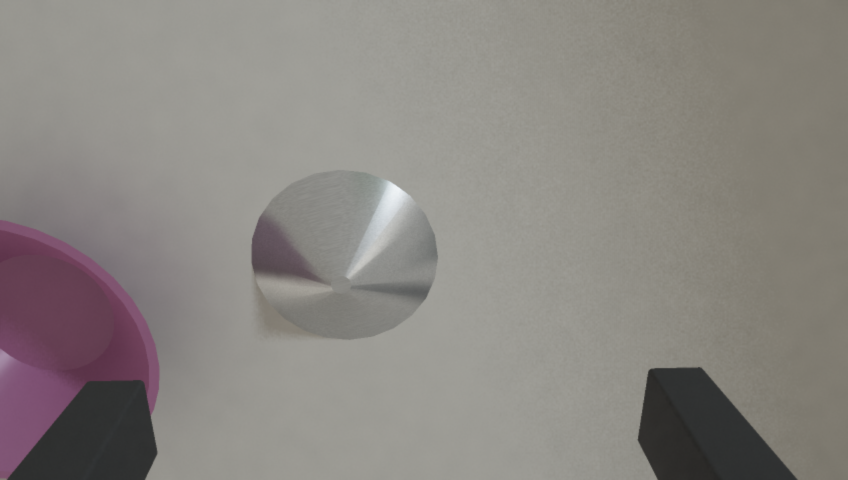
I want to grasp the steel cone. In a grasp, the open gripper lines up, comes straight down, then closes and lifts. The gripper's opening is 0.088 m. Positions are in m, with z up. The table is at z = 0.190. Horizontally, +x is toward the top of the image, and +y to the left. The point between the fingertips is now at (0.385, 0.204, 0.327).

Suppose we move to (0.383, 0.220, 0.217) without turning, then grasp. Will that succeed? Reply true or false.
false

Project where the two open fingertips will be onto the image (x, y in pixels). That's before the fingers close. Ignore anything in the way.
(215, 212) and (482, 208)

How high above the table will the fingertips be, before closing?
0.027 m

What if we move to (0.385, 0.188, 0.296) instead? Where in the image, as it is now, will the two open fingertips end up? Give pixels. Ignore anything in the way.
(273, 327) and (667, 319)

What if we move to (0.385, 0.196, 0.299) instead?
(232, 335) and (635, 327)
